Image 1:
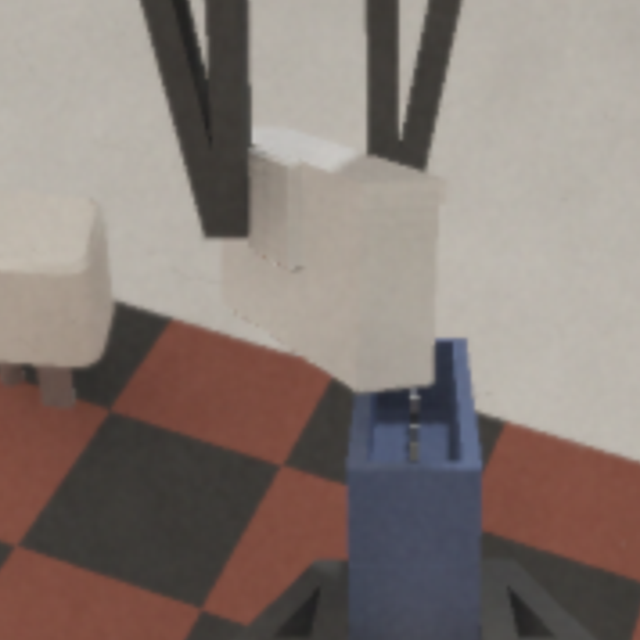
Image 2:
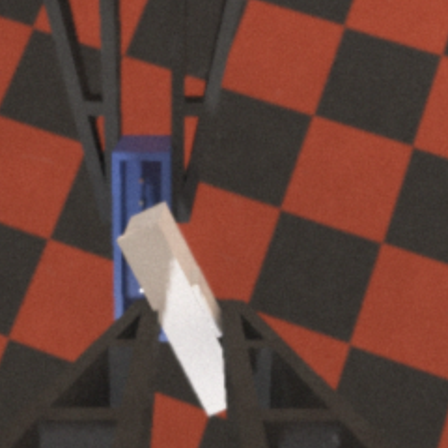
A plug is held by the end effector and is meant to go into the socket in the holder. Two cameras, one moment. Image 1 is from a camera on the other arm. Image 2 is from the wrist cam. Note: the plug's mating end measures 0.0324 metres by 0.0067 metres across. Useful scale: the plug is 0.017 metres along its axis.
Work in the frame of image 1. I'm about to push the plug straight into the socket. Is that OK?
No. Twist the plug 26° clockwise, as seen from its rear end. Shift the plug 8.4 mm to the right and 6.4 mm nearer to the camera. Then guide it straight in.

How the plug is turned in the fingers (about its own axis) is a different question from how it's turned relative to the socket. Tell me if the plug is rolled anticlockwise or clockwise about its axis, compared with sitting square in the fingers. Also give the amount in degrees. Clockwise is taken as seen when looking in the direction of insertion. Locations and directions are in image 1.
26° anticlockwise
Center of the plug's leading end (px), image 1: [317, 342]
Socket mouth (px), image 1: [414, 394]
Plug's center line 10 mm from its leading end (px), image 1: [318, 232]
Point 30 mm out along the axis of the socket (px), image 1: [414, 37]
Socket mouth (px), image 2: [141, 249]
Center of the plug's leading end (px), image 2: [187, 286]
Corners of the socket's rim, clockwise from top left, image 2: [119, 160], [161, 160], [161, 334], [122, 333]
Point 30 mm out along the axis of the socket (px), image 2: [128, 305]
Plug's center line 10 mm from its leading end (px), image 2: [185, 306]
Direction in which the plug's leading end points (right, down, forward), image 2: [0.02, -0.29, 0.96]
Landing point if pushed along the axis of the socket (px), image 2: [187, 281]
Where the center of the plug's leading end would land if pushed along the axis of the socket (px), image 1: [318, 373]
